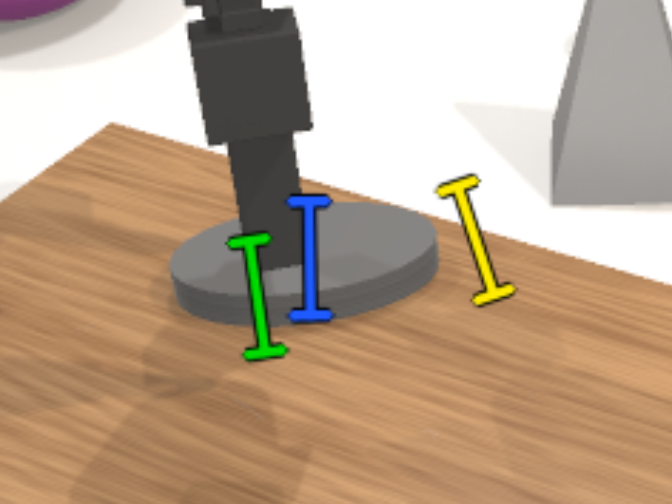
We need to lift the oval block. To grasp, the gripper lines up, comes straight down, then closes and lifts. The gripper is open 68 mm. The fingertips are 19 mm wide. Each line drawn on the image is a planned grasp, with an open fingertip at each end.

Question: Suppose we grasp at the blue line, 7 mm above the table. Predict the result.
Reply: It's held firmly, and lifts cleanly.
